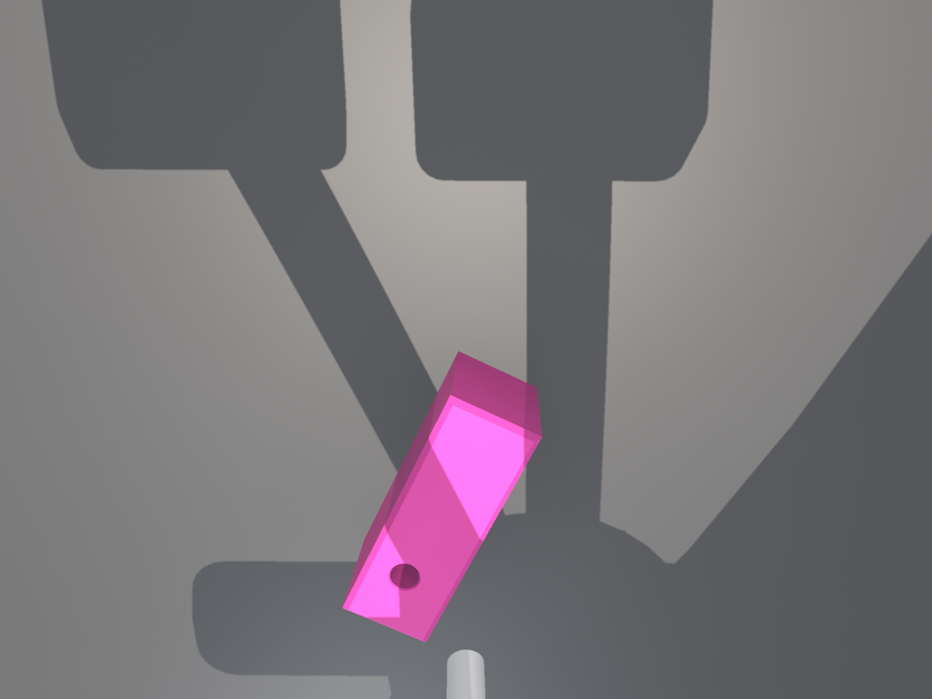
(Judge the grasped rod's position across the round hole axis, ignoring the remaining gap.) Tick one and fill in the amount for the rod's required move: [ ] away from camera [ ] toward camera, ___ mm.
Away from camera, 15.5 mm

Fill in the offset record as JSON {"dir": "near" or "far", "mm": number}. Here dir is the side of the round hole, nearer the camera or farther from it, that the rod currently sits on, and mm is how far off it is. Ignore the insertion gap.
{"dir": "near", "mm": 15.5}

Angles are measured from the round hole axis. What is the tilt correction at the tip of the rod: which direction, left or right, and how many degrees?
Right, 4°

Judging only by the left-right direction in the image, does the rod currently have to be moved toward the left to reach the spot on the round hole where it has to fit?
Yes

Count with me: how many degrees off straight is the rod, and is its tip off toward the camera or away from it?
6 degrees, toward the camera.

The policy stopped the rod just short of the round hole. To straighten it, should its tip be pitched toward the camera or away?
Its tip should be pitched away from the camera.

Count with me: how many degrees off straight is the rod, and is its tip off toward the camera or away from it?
6 degrees, toward the camera.
